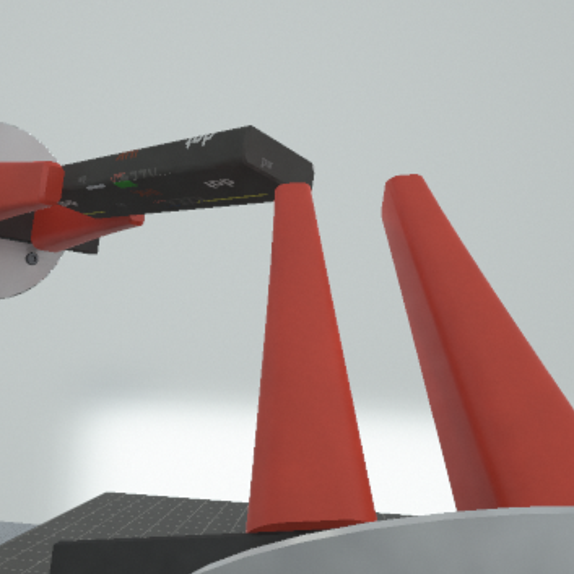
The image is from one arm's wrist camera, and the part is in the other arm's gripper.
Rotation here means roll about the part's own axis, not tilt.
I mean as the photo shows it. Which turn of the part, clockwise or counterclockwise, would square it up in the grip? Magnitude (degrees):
counterclockwise, 7.2°
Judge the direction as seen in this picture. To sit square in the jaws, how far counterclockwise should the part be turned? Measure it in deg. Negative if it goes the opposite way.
7.2
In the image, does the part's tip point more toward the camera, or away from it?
toward
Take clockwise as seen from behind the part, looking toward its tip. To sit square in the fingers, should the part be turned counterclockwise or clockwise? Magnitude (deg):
clockwise, 7.2°
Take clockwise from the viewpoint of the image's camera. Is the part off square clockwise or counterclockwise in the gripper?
clockwise
